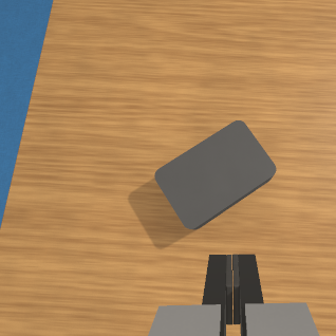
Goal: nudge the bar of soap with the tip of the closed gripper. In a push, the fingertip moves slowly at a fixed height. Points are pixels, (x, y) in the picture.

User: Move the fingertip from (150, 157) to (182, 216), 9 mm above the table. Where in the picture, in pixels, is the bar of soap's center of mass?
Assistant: (216, 175)

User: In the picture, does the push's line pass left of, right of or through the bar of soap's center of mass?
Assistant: Left of it

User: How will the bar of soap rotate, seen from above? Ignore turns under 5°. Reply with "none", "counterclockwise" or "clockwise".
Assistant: counterclockwise
